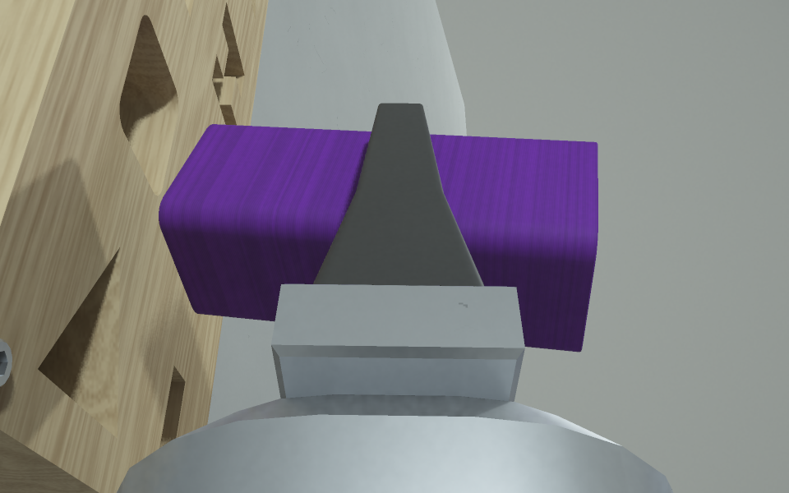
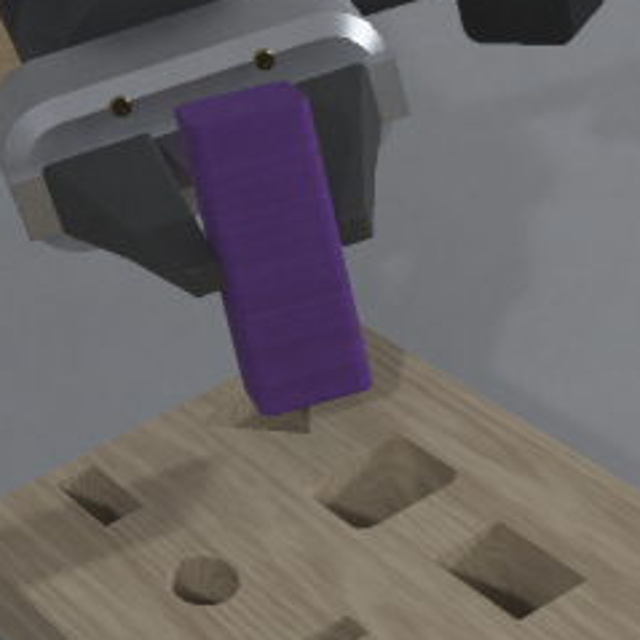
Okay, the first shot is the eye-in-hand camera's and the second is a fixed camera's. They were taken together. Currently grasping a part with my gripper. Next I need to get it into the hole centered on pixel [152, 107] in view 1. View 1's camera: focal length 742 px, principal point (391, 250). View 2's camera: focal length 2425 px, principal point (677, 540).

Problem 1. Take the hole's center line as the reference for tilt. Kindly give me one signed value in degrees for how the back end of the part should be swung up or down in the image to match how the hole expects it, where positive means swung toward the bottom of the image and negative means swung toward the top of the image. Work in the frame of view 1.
-2°
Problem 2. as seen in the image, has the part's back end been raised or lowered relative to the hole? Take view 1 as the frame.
it's been lowered.
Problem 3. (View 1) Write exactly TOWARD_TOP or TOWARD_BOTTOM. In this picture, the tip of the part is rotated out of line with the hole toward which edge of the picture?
TOWARD_TOP
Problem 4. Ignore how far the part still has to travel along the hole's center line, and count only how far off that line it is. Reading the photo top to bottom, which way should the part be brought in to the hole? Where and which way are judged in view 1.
Toward the top
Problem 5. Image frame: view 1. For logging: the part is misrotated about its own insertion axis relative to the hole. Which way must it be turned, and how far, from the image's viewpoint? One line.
counterclockwise 16 degrees
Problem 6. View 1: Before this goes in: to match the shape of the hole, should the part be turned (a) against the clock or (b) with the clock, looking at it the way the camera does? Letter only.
a
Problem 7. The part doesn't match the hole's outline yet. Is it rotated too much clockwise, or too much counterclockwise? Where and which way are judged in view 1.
It's rotated too much clockwise.
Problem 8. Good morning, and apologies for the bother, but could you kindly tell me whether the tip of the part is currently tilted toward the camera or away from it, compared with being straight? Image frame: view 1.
Away
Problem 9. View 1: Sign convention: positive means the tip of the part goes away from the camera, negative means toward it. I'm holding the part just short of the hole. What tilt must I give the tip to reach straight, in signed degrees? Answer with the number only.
-11
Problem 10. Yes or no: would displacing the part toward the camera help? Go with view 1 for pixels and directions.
No
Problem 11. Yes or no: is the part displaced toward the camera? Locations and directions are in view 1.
Yes
